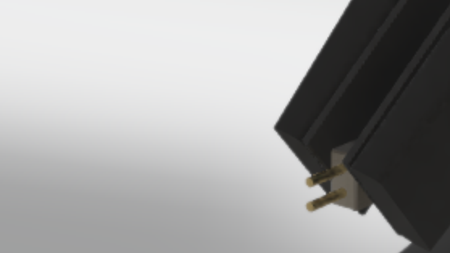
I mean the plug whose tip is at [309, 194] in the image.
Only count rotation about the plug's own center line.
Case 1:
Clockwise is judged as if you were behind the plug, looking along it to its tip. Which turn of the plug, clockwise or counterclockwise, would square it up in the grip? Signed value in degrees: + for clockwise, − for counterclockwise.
-12.4

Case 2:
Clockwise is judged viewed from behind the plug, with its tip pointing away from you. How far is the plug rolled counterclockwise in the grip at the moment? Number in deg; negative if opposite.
-12.4
